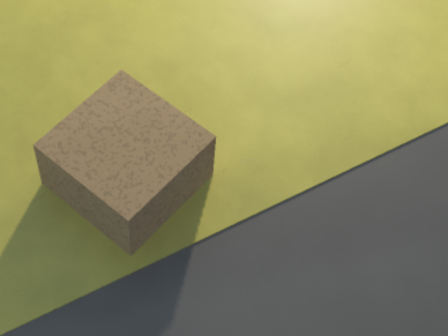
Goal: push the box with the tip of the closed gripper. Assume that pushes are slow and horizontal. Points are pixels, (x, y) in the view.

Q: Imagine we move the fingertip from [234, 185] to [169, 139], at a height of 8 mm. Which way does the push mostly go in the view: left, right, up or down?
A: left

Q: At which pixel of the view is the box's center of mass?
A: [126, 160]

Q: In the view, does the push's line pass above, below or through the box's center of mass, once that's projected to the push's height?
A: Above it

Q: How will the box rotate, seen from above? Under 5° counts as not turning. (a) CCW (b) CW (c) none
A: a
